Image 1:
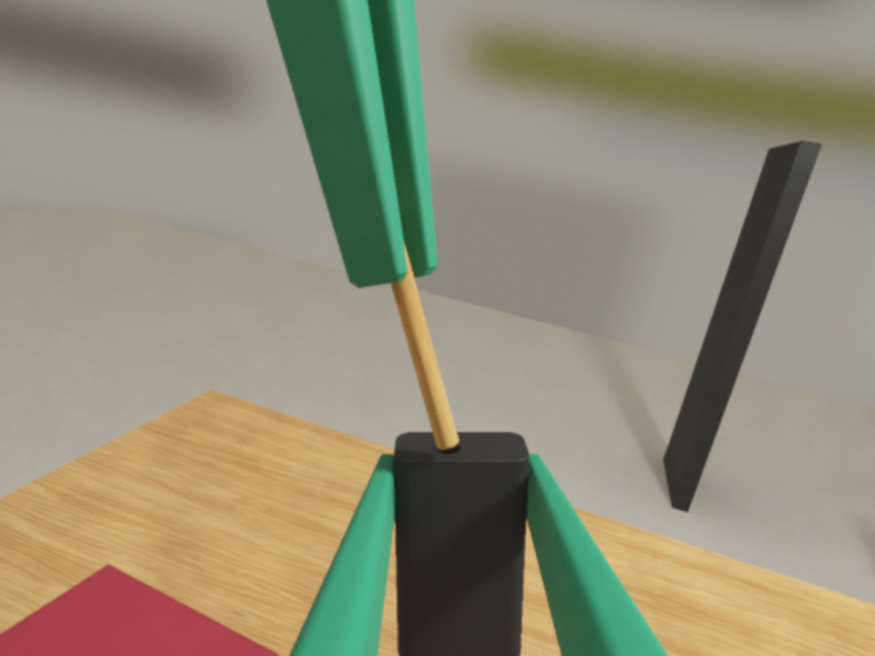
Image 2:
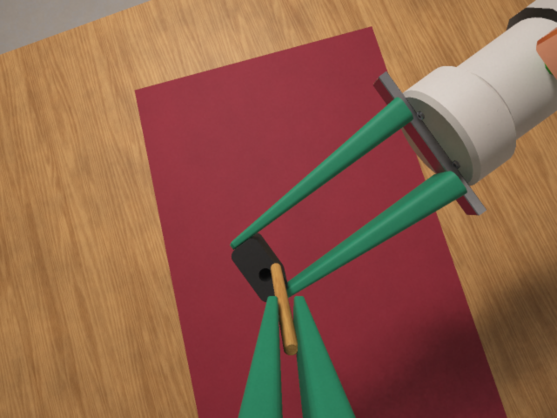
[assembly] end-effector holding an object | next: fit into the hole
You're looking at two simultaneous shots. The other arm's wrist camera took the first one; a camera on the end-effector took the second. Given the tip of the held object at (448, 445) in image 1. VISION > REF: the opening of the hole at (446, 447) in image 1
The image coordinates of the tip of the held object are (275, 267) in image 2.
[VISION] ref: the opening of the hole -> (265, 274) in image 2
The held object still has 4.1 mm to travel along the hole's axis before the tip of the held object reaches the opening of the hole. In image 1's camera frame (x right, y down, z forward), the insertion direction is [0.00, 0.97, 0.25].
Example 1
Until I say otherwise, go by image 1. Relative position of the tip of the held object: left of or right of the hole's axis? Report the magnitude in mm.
right, 0.5 mm
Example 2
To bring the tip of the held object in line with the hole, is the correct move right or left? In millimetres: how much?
left, 0.5 mm
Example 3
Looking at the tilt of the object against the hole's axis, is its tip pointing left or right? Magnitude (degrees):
right, 15 degrees
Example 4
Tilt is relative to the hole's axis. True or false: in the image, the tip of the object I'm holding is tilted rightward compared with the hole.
True
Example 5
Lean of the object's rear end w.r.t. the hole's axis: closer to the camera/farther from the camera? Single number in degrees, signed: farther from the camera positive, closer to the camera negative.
6
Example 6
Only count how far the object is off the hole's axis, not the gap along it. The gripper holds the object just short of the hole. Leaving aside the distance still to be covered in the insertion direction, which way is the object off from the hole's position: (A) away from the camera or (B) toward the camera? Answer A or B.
B
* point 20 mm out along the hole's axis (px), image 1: (446, 375)
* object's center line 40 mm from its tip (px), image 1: (405, 291)
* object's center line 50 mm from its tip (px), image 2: (285, 317)
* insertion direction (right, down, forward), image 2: [-0.02, 0.01, 1.00]
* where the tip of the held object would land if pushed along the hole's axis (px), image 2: (275, 266)
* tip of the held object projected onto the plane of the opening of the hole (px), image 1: (448, 460)
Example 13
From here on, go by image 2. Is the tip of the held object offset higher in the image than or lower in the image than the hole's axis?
higher
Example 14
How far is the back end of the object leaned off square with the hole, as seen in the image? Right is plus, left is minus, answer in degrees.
4°
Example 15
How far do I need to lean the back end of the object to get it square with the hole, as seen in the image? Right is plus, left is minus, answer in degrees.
-4°
